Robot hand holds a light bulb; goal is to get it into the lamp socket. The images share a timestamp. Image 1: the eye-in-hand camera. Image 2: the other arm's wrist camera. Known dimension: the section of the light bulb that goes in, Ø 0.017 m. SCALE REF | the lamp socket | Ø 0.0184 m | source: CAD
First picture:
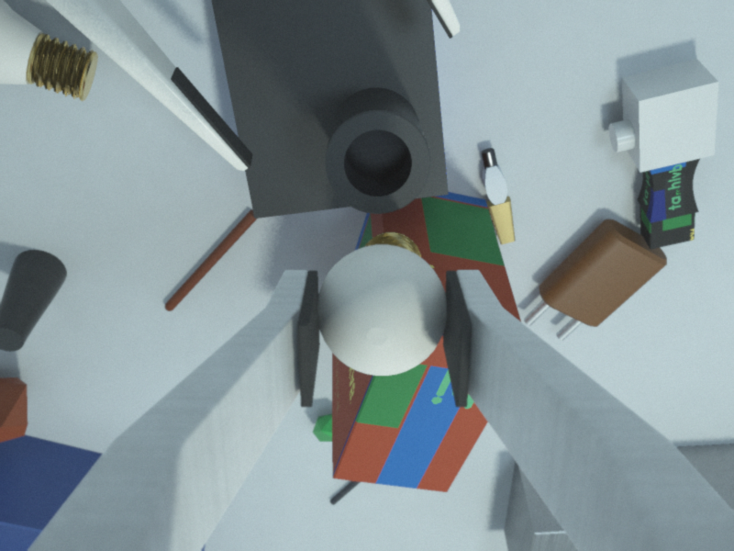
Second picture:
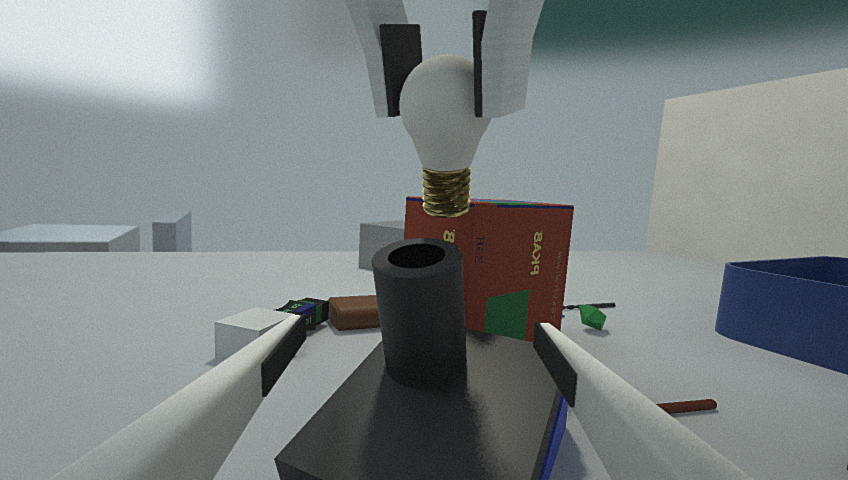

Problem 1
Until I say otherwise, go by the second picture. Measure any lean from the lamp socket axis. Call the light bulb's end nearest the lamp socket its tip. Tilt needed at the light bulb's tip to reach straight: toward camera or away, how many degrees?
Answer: Toward, 5°
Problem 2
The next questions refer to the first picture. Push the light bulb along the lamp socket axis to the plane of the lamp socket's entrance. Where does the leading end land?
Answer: (390, 251)
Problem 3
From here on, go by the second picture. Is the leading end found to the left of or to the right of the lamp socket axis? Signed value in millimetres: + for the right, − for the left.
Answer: 11.0
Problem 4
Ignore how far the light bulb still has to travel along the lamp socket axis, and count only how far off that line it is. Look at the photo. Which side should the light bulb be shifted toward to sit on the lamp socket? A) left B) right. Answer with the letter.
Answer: A
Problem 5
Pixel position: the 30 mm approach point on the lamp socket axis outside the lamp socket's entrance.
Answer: (408, 160)
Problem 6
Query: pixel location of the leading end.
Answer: (446, 208)
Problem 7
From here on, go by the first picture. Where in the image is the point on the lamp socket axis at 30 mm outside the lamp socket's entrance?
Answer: (379, 195)
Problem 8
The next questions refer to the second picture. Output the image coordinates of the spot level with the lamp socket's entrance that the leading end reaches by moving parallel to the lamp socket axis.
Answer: (447, 226)
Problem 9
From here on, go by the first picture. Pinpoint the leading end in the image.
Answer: (391, 260)
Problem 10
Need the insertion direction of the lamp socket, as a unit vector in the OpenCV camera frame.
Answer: [0.00, -0.38, 0.93]
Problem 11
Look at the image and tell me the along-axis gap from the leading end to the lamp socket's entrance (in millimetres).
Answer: 6.7
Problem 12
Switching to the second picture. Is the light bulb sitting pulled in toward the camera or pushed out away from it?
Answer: Pushed out away from the camera, 23.0 mm.
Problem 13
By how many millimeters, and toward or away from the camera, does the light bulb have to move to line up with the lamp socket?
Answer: 23.0 mm toward the camera.
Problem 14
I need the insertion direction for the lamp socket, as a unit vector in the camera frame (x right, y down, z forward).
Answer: [0.08, 0.91, 0.40]
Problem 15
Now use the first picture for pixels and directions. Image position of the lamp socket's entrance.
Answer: (377, 163)
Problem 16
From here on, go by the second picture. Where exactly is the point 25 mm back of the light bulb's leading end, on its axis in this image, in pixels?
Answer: (446, 139)
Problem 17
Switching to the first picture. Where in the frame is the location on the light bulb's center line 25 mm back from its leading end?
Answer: (385, 292)
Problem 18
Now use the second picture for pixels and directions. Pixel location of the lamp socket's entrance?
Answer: (416, 255)
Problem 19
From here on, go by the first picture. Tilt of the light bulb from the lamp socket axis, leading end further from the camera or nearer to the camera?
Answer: Further
